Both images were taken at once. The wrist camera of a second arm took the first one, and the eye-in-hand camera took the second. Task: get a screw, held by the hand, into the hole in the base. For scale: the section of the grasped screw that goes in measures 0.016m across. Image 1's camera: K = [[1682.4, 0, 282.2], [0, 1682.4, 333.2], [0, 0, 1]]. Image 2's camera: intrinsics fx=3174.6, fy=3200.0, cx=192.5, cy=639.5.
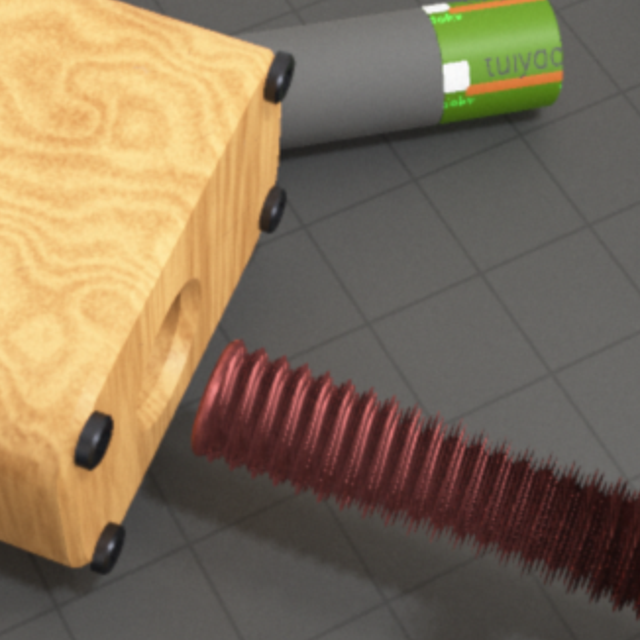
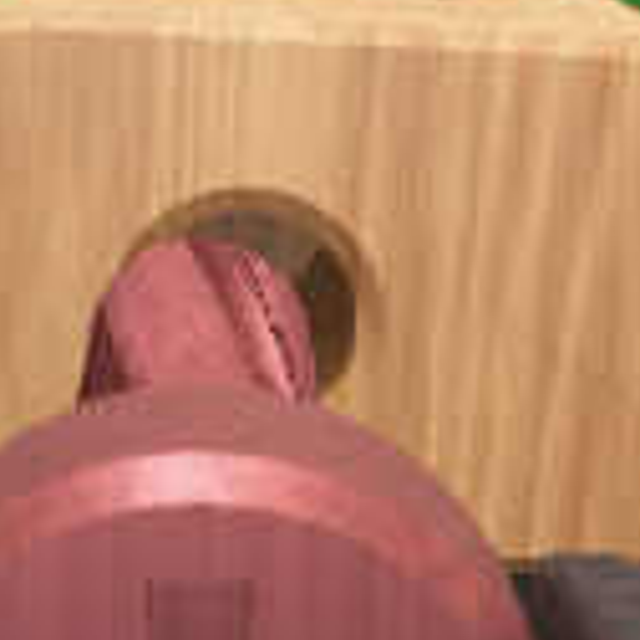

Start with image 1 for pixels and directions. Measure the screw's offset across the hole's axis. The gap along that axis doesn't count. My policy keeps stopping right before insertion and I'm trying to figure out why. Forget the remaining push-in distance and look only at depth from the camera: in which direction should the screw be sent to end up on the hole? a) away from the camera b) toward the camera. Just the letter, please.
a

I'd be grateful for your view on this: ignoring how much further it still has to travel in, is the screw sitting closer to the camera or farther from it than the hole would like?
closer

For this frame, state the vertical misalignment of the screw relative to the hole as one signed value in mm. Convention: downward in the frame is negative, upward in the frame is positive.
-3.1 mm
